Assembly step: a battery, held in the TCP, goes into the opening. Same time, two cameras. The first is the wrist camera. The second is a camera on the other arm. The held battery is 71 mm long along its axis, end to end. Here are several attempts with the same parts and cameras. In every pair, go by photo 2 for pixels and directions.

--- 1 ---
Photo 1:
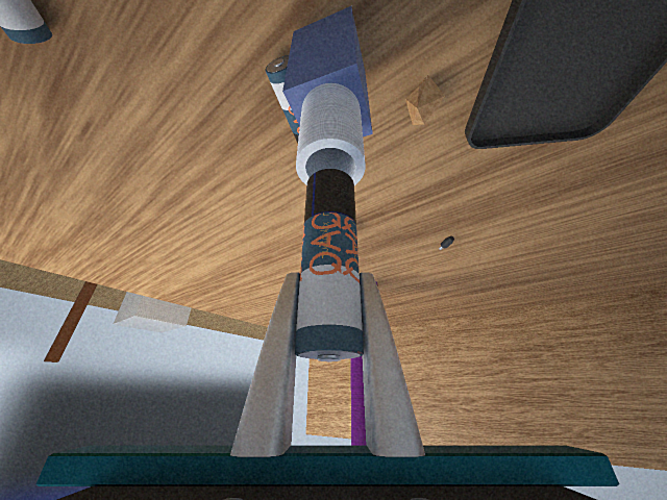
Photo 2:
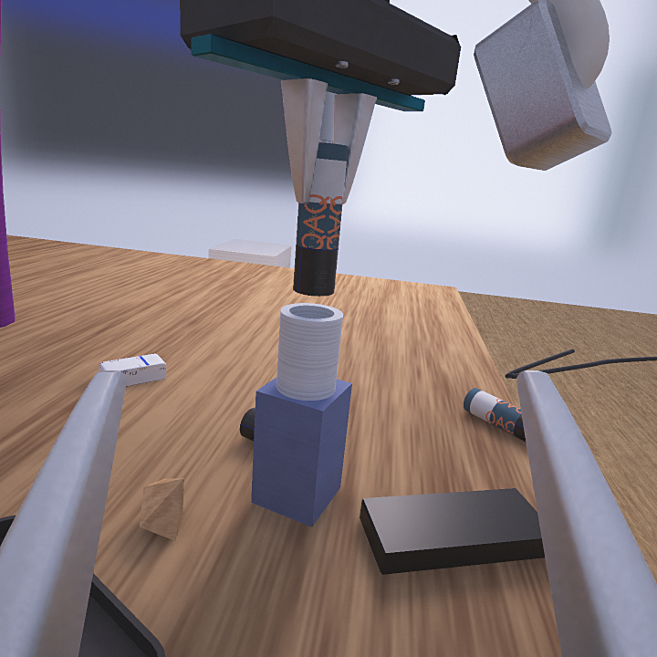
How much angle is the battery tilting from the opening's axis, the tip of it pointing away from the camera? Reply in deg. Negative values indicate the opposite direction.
0

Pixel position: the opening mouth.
(311, 311)

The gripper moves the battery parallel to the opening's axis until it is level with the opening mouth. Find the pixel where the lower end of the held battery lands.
(311, 311)

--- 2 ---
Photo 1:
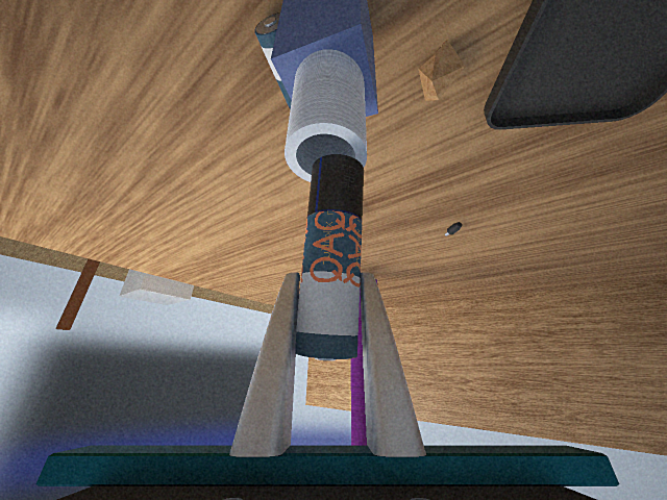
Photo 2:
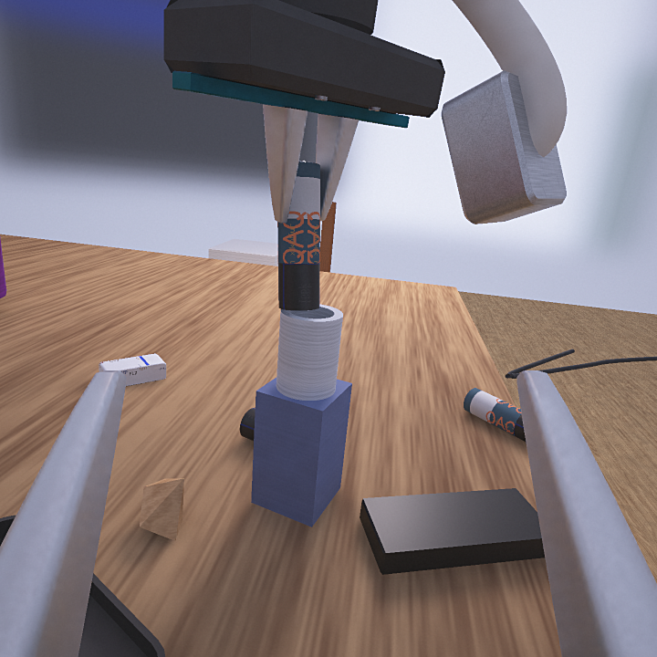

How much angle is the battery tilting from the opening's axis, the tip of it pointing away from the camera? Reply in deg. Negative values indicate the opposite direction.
-8

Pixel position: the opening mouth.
(311, 311)

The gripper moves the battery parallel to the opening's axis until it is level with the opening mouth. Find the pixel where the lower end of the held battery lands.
(299, 310)

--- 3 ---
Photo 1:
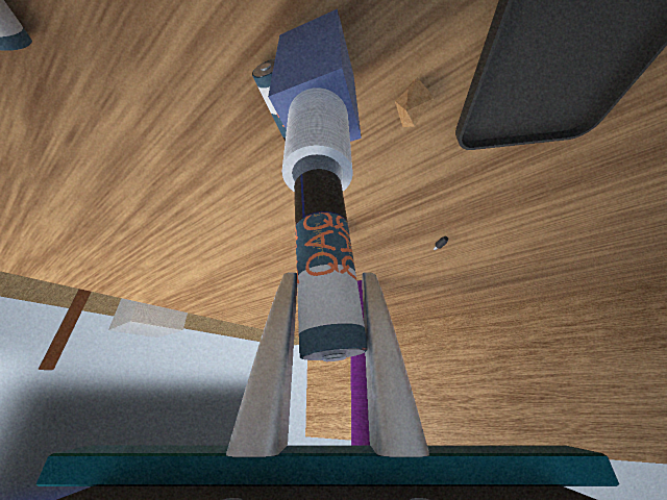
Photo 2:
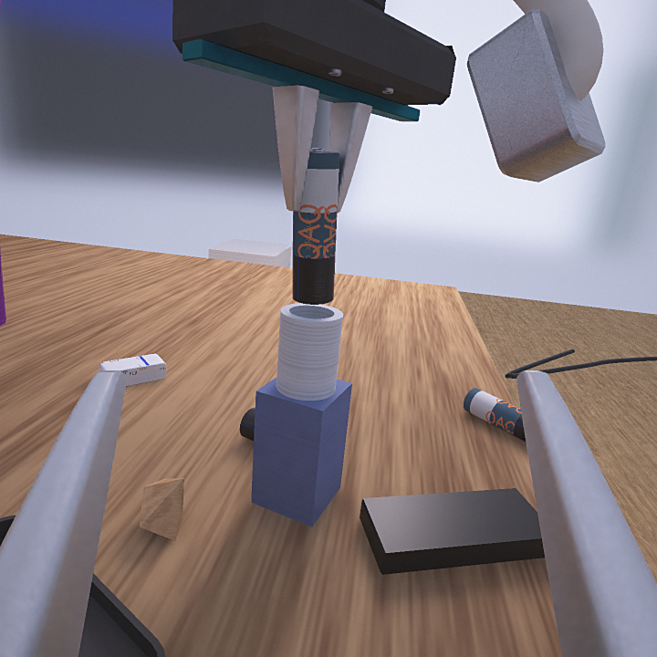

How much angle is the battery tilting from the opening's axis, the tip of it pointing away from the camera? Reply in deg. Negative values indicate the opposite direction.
+3

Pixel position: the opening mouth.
(311, 311)

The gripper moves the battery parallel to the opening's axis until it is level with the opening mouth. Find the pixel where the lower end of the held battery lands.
(311, 311)

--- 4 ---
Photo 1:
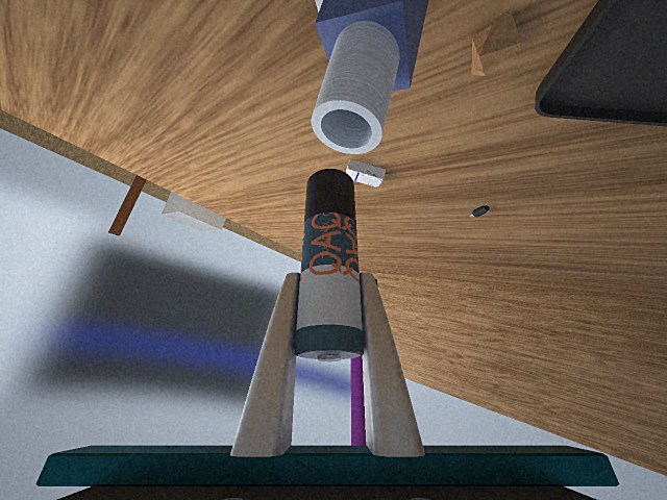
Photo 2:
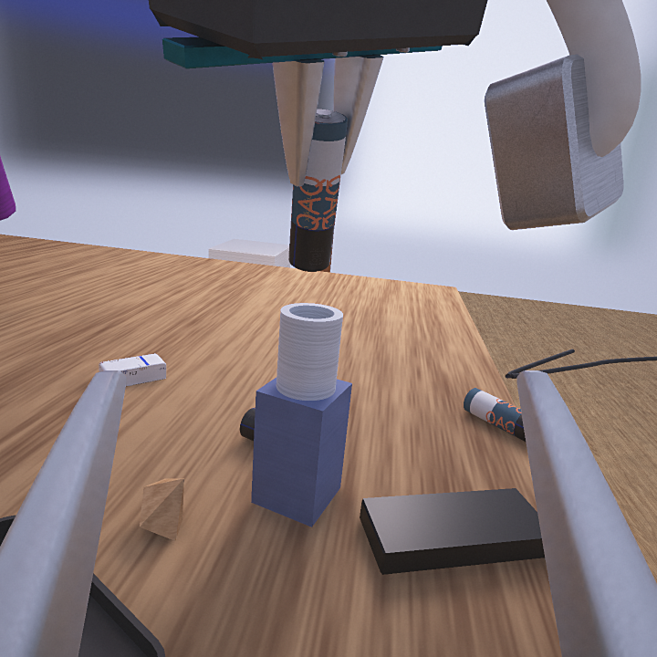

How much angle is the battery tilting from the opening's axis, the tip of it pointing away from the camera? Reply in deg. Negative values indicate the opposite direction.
+21

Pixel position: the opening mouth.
(311, 311)

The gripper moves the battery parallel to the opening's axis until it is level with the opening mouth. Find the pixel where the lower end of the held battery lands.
(305, 308)

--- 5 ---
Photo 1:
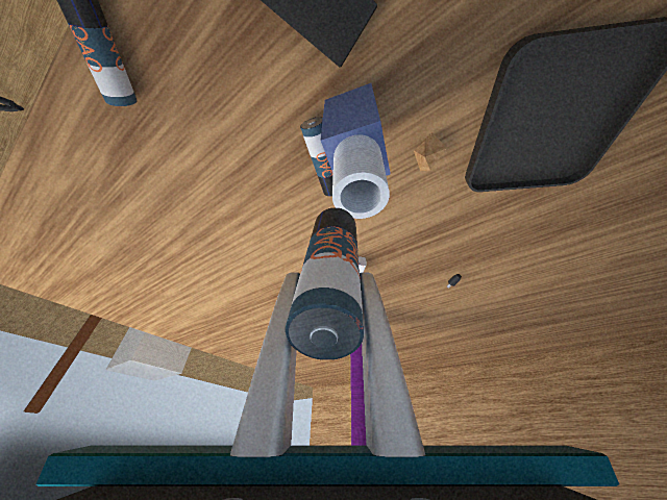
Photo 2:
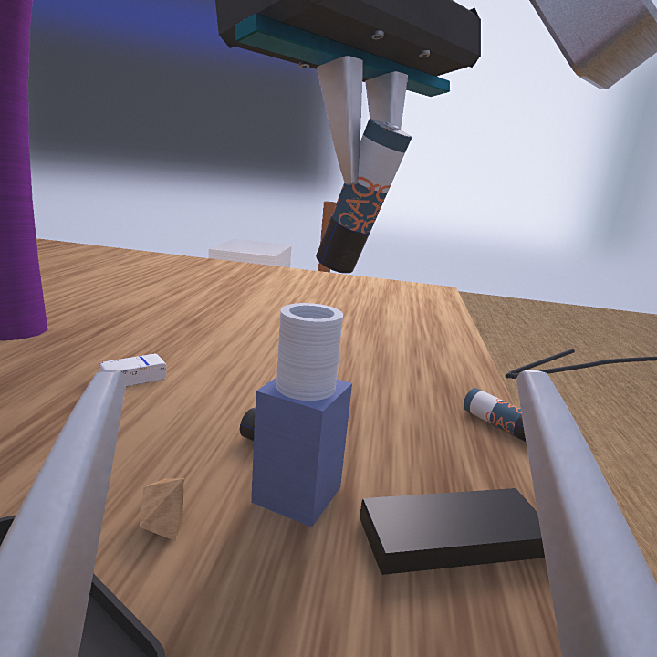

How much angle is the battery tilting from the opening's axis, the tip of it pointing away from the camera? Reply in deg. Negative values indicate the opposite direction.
+13

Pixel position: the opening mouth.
(311, 311)

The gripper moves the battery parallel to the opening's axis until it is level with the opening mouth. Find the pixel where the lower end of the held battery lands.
(330, 307)
